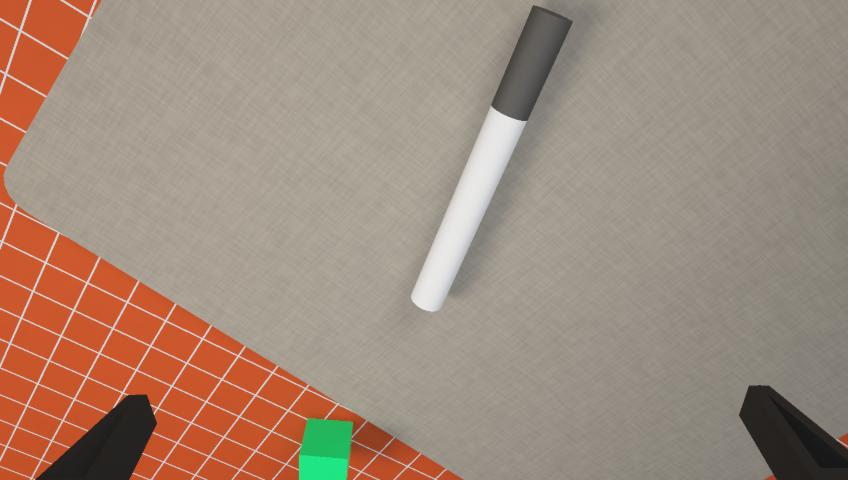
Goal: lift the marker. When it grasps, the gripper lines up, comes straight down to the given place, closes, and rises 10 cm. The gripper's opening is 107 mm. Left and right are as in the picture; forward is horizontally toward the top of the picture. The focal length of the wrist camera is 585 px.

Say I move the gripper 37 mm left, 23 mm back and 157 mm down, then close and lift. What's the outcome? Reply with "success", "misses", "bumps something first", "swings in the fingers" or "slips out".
bumps something first
